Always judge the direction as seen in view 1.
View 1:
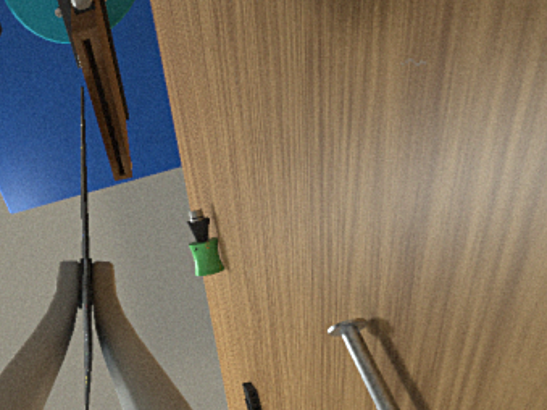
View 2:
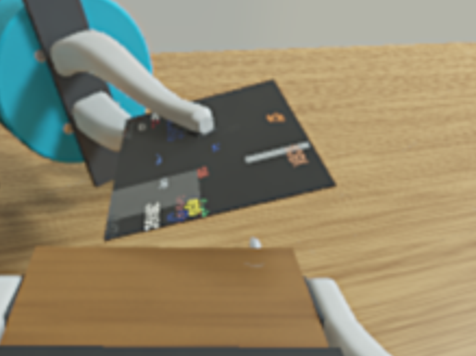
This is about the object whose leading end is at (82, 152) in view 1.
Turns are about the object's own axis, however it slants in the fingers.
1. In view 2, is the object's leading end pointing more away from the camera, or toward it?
Toward

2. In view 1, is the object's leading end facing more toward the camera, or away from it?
Away
